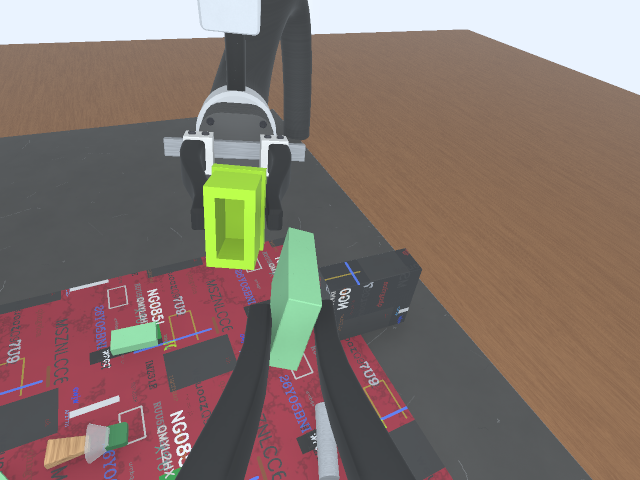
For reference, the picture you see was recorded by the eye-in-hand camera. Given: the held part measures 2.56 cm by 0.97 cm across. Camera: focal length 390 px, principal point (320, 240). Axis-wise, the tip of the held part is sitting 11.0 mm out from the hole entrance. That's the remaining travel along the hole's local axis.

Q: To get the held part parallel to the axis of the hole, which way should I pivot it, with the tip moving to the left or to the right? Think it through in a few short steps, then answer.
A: Tip at (292, 258)
30 mm back along its center line: (292, 305)
If it were straight, that would be at (287, 304)
The difference has a component of 5.1 px to the right
At about 3.08 px/mm, that's 5.1 / 3.08 = 1.7 mm
Its back end leans asin(1.7 / 30) = 3° that way, so its tip points to the left
=> right
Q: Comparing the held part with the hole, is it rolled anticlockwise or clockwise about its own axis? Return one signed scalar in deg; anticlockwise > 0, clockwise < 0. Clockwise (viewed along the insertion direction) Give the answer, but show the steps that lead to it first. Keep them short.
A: Across its tip, its midline runs from (279, 255) to (303, 261)
Matched to the hole, that would run from (279, 257) to (304, 258)
So it's rolled about 12° clockwise
=> -12
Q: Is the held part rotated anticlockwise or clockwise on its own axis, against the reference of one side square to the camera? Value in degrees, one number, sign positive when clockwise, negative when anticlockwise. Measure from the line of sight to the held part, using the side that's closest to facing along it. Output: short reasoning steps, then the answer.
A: Across its tip, its midline runs from (279, 255) to (303, 261)
Square to the camera, that would run from (279, 258) to (304, 258)
So it's rolled about 16° clockwise
=> 16
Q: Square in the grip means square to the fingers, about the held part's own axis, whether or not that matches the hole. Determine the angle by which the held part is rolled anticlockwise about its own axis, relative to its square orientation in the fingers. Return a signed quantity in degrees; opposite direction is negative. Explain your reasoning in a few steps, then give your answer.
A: Across its tip, its midline runs from (279, 255) to (303, 261)
Square in the fingers, that would run from (279, 259) to (304, 257)
So it's rolled about 19° clockwise
=> -19
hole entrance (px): (229, 230)
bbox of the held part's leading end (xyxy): [271, 226, 313, 287]
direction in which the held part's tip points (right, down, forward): [-0.07, -0.46, 0.88]
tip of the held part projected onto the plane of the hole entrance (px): (293, 245)
